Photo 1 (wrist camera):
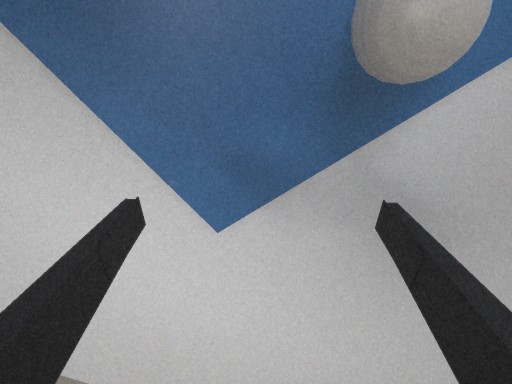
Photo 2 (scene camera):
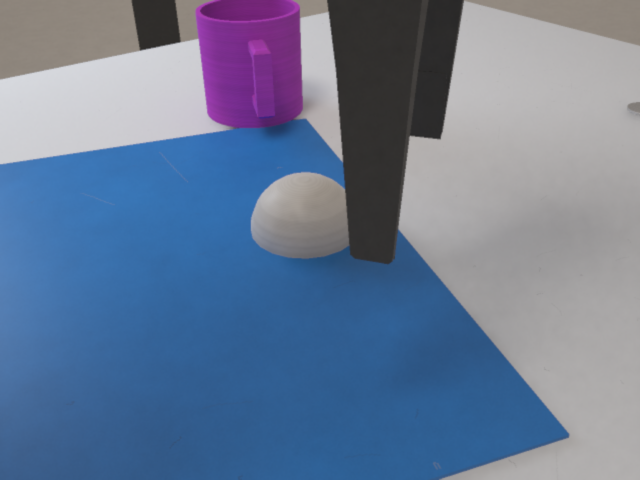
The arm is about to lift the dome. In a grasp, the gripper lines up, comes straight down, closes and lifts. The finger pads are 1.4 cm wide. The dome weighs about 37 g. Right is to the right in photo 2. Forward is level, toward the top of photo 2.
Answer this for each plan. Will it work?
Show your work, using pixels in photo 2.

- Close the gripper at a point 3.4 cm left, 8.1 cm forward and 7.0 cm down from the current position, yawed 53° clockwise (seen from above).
Open fingertips: [233, 245] and [396, 213]
Their height above the table: 0.7 cm
Way in: clear.
The fingers overlap it by 2.3 cm from their tips.
Width at the pads: 5.7 cm
Once gripped, the pads press on it about 15° from head-on.
Weight: about 37 g
Center of mass: [304, 209], 1.4 cm horizontally from the middle of where it's gripped
The pads can hold that.
Answer: Yes.
